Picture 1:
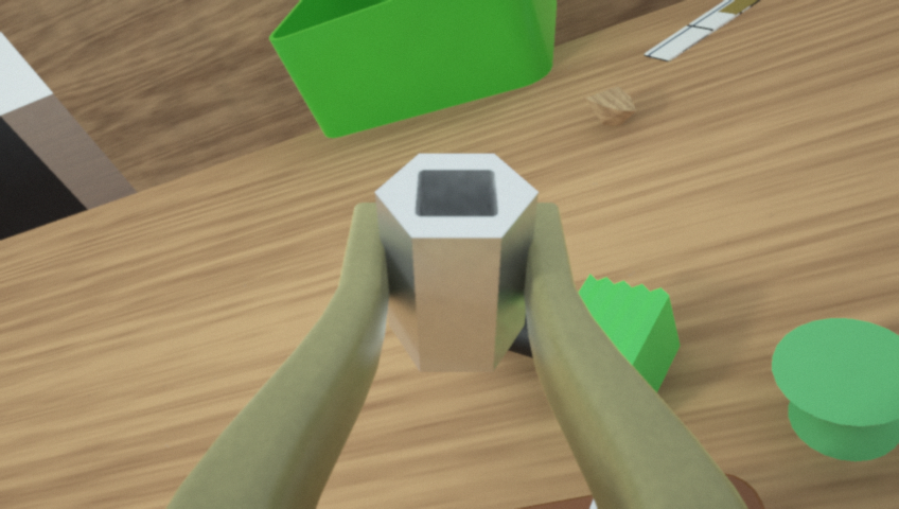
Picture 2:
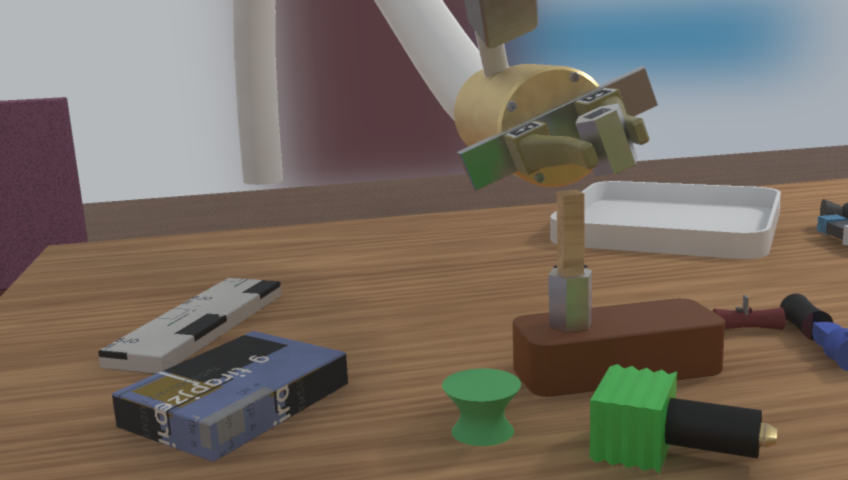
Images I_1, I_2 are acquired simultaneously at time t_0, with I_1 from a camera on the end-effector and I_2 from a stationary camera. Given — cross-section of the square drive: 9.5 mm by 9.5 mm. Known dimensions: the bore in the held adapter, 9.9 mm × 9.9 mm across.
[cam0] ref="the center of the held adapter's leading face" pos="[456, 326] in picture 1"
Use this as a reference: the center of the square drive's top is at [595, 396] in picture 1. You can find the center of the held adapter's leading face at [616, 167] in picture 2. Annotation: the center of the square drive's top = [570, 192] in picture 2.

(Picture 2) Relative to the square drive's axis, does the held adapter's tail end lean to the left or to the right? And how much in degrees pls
left, 20°

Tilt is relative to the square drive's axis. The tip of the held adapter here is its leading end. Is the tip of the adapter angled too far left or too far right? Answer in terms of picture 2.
Too far right

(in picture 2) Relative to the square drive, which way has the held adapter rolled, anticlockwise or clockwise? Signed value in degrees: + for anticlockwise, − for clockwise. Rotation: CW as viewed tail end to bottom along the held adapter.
0

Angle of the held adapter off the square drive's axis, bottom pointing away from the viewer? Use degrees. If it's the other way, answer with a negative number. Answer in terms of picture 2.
7

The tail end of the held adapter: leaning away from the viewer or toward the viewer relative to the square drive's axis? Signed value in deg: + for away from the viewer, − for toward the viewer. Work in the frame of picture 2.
-7

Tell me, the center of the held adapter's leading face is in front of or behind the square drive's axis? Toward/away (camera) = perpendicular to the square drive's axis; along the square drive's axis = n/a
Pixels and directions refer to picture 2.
in front

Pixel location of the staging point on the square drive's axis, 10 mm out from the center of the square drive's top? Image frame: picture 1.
[579, 352]

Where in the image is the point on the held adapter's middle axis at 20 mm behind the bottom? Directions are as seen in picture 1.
[456, 221]

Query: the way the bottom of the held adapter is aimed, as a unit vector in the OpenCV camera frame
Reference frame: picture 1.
[0.00, 0.75, 0.66]

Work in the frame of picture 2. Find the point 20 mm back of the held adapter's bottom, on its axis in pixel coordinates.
[600, 123]

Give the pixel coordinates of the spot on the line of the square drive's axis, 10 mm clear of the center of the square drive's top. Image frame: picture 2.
[570, 169]

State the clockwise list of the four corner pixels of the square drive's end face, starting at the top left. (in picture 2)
[556, 191], [576, 189], [585, 193], [563, 195]

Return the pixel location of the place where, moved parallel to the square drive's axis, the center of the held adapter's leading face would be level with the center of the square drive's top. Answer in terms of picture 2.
[616, 193]

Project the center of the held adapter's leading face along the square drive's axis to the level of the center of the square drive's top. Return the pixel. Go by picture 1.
[481, 371]

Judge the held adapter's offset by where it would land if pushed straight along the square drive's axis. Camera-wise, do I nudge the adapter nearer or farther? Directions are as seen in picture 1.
nearer

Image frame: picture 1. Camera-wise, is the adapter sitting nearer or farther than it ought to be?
farther
